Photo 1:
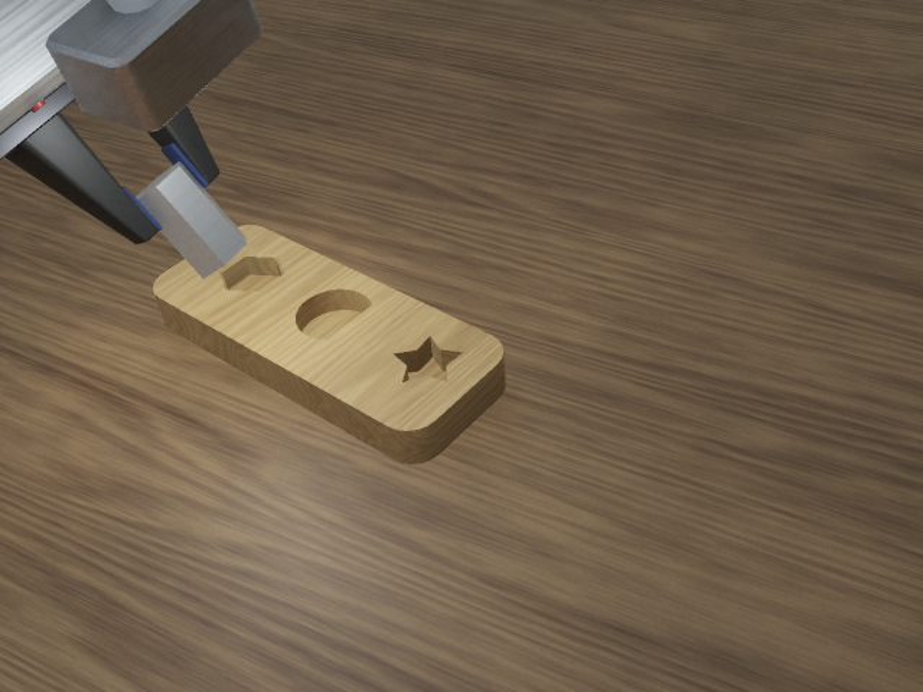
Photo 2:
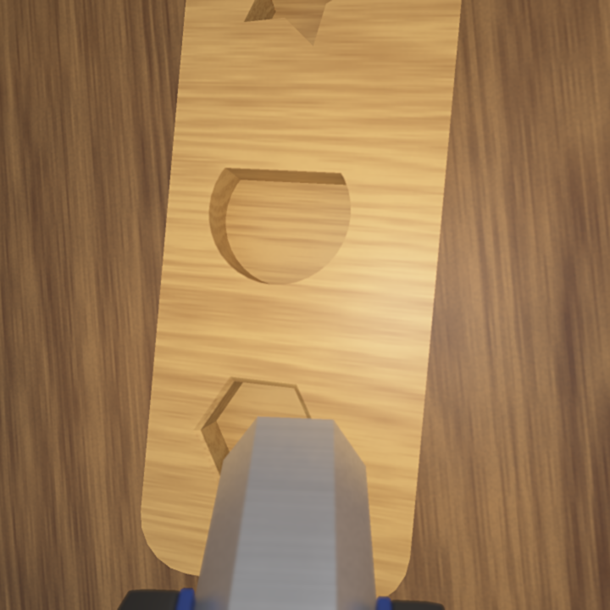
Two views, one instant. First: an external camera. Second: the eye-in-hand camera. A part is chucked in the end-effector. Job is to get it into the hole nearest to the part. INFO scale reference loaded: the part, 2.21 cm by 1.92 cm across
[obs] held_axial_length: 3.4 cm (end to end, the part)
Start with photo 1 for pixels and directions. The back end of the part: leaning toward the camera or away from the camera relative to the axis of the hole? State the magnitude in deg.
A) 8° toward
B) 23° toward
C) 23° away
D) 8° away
C

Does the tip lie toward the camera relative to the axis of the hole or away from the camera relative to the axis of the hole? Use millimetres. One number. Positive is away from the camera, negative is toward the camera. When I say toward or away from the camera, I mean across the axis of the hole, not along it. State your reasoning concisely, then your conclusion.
Photo 1: tip at (224, 257), hole at (251, 271)
Photo 2: tip at (294, 463), hole at (257, 439)
Let g be the gap along the axis, d the offset away from photo 1's camera, and s the offset to the right in photo 1
s ≈ -7.6 mm
In photo 1 it looks 6.8 mm out along the axis: 0.81 g + 0.59 d + 0.01 s = 6.8
In photo 2 it looks -2.1 mm out along the axis: 0.36 g + 0.92 d + 0.17 s = -2.1
Solving: g = 12.8 mm, d = -5.9 mm
Answer: -5.9

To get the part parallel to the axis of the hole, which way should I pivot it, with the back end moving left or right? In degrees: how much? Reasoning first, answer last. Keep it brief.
Tip at (224, 257)
30 mm back along its center line: (165, 190)
If it were straight, that would be at (204, 184)
The difference has a component of 40.6 px left
At about 3.09 px/mm, that's 40.6 / 3.09 = 13.1 mm
Its back end leans asin(13.1 / 30) = 26° that way, so its tip points right
Answer: Right, 26°
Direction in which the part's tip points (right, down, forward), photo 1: [0.58, 0.72, 0.38]
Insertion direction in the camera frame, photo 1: [0.08, 0.74, 0.66]
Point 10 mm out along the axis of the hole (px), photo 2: (240, 454)
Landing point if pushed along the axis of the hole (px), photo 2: (309, 443)
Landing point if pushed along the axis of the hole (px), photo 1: (232, 286)
